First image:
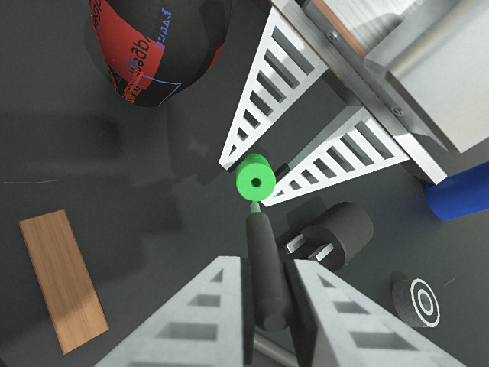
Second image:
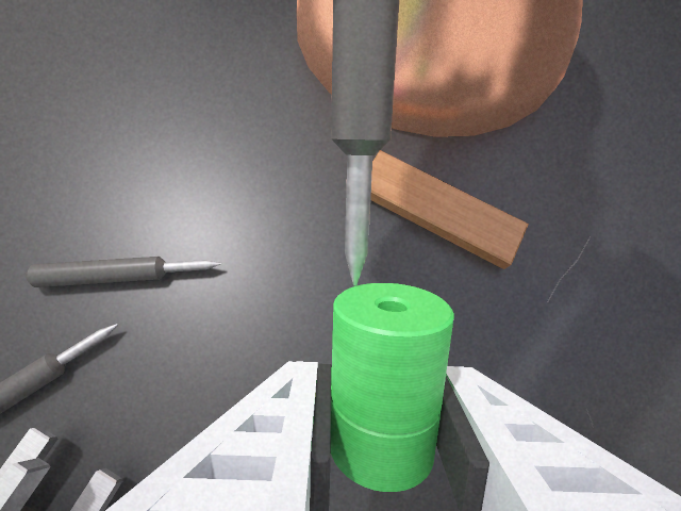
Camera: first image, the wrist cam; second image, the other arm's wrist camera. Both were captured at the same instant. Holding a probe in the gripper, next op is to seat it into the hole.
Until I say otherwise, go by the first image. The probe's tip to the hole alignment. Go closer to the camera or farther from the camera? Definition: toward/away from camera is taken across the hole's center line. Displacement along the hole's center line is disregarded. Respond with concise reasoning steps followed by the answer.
The first image: leading end at (253, 201), hole at (255, 183)
The second image: leading end at (354, 285), hole at (392, 303)
Let g be the gap along the axis, d the offset away from the first image's camera, and s the offset to the right in the first image
s ≈ -2.0 mm
In the first image it looks 6.9 mm out along the axis: 0.28 g + 0.96 d + 0.03 s = 6.9
In the second image it looks 2.2 mm out along the axis: 0.91 g + 0.18 d - 0.37 s = 2.2
Solving: g = 0.2 mm, d = 7.2 mm
=> closer
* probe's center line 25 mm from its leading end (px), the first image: (258, 229)
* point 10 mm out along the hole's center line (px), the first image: (257, 190)
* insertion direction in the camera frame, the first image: [0.02, -0.28, 0.96]
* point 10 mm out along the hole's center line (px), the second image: (398, 229)
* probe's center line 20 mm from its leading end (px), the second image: (360, 142)
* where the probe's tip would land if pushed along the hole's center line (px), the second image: (354, 286)
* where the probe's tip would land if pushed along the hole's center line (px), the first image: (253, 201)
